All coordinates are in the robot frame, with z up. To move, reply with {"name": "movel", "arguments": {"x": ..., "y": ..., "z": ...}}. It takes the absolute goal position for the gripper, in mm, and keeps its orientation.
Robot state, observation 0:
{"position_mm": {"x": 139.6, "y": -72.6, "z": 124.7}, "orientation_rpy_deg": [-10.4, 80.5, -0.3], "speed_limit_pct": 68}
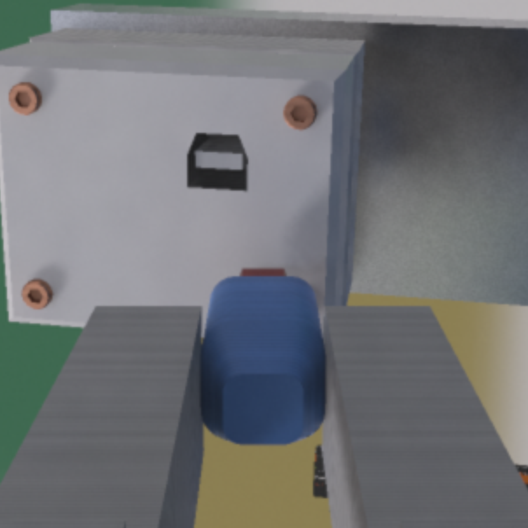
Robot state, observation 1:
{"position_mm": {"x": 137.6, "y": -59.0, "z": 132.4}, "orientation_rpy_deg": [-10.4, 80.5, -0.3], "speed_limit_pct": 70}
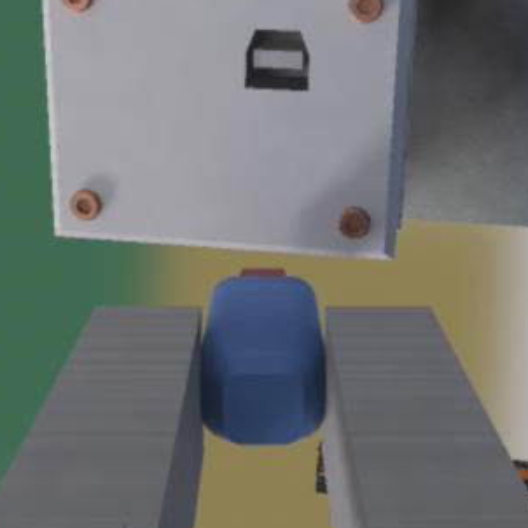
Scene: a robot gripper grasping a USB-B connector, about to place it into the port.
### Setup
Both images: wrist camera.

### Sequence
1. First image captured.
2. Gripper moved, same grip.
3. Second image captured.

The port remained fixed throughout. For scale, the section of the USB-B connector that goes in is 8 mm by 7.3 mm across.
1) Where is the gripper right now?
{"x": 137.6, "y": -59.0, "z": 132.4}
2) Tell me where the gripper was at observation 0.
{"x": 139.6, "y": -72.6, "z": 124.7}
